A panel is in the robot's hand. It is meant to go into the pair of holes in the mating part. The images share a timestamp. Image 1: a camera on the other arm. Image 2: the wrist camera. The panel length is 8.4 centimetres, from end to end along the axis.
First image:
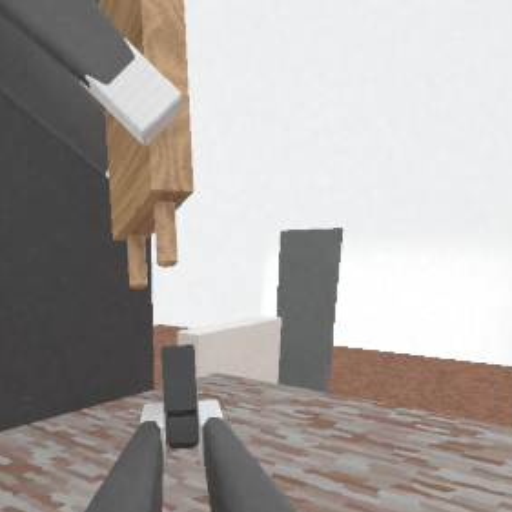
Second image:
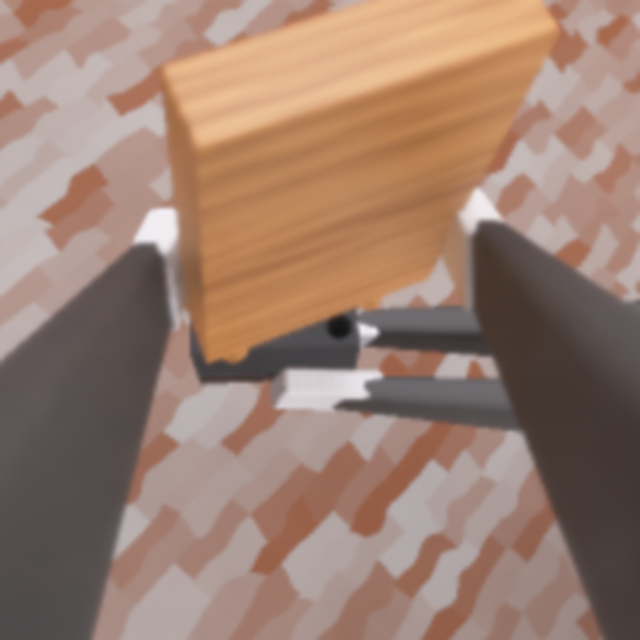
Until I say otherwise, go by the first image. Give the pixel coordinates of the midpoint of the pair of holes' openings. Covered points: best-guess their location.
[178, 354]
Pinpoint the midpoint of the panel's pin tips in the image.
[151, 277]
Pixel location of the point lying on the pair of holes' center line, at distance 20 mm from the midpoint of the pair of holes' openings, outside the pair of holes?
[174, 282]
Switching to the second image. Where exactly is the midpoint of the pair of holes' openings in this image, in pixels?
[274, 329]
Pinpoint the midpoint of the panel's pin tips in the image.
[300, 323]
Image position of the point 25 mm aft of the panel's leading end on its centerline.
[312, 270]
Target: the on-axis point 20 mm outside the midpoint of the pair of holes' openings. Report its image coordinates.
[271, 294]
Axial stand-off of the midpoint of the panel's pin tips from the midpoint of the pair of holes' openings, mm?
20.5 mm
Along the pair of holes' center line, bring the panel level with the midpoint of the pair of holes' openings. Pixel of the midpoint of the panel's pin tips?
[300, 356]
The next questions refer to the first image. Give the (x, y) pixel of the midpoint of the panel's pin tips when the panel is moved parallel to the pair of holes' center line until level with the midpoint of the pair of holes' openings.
[156, 353]
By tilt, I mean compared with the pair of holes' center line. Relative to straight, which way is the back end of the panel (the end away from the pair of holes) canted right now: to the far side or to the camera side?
Camera side
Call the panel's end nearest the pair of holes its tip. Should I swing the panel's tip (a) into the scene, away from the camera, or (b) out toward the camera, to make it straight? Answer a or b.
b
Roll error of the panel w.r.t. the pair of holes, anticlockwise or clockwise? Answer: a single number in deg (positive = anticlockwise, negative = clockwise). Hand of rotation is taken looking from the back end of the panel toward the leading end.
20
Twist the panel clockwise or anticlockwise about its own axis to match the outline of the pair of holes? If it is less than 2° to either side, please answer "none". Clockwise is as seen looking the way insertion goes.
Clockwise
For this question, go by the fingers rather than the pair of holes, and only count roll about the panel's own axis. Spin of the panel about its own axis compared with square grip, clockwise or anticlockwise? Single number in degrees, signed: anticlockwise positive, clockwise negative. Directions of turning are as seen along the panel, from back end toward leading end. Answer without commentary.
20
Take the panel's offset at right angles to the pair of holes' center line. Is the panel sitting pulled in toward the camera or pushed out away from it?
Pulled in toward the camera, 4.8 mm.
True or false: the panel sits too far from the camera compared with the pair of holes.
False
